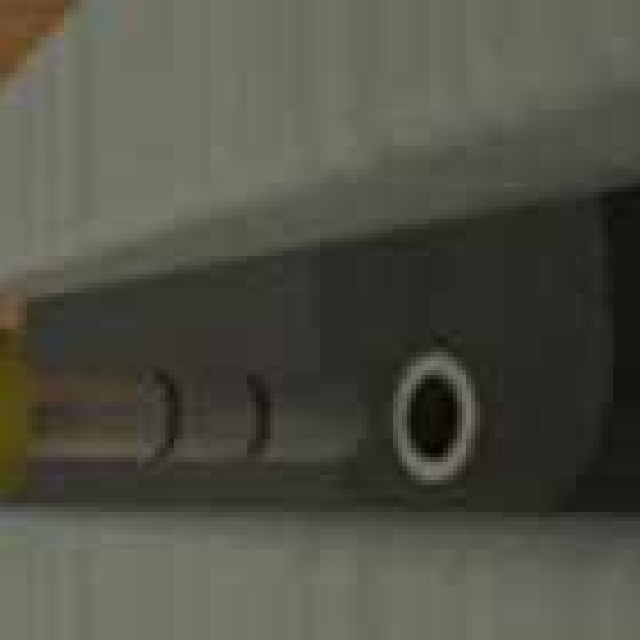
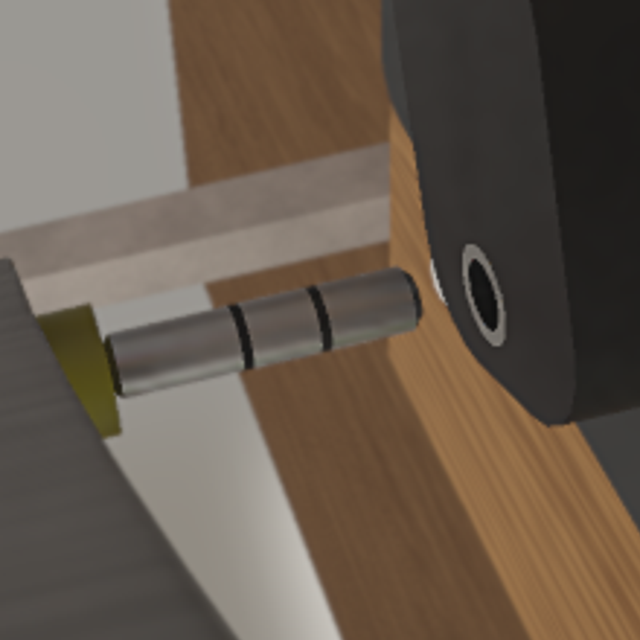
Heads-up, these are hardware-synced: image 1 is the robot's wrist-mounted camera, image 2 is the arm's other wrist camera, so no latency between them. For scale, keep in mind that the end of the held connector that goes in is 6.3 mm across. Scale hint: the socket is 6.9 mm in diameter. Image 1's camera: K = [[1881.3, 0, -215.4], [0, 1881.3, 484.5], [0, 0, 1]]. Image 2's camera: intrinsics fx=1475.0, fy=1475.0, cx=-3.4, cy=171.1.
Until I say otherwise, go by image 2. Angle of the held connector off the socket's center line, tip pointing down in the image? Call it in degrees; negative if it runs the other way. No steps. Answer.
0

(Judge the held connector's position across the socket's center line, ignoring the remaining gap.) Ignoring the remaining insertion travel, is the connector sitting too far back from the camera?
Yes.
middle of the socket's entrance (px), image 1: (433, 417)
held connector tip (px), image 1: (349, 418)
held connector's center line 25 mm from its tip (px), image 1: (56, 414)
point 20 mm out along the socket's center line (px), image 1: (204, 414)
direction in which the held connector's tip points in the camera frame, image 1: [0.95, 0.00, 0.31]
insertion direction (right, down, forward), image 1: [0.95, 0.00, 0.31]
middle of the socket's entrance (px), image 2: (483, 294)
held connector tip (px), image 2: (414, 296)
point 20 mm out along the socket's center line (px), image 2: (274, 343)
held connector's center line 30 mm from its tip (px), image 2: (105, 368)
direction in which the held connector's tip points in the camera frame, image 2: [0.97, -0.23, 0.01]
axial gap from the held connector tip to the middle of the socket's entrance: 5.7 mm
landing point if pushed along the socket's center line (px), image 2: (472, 282)
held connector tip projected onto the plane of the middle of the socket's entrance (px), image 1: (411, 419)
